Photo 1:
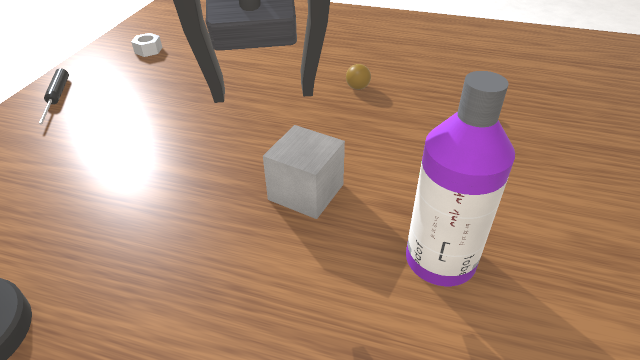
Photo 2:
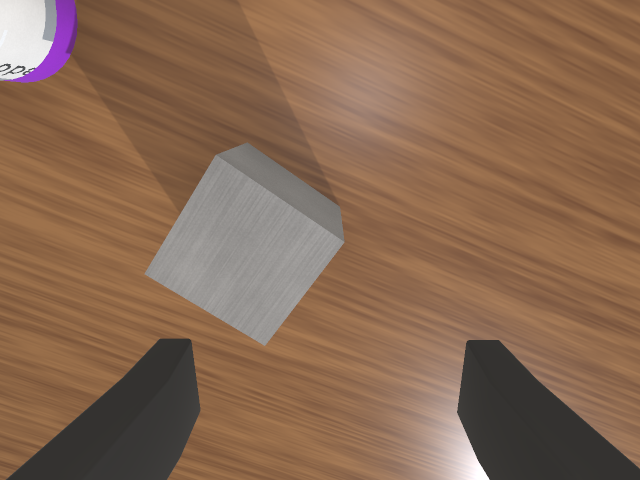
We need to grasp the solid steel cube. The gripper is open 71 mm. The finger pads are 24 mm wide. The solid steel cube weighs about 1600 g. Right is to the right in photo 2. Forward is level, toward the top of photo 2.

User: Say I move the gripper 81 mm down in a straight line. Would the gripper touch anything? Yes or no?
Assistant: Yes
